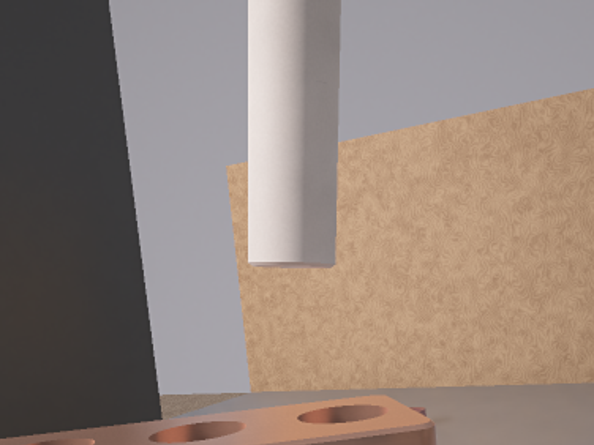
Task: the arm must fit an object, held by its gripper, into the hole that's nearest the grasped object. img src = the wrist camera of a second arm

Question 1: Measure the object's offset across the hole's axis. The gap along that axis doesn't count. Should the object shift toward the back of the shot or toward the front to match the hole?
Toward the front
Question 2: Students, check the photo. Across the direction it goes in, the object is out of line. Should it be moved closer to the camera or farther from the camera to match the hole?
Closer
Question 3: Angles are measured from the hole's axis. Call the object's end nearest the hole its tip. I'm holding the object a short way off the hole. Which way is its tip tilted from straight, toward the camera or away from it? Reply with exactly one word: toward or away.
away
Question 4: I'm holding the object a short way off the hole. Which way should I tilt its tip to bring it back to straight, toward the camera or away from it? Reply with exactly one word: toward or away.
toward
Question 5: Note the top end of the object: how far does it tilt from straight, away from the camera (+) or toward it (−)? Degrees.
-2°
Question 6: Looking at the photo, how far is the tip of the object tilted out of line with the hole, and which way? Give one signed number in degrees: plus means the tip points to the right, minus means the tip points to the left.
-6°
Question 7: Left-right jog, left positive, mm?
-11.3 mm
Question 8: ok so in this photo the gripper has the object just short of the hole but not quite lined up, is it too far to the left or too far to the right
too far to the left
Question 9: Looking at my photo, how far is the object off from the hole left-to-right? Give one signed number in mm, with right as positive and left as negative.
-11.3 mm
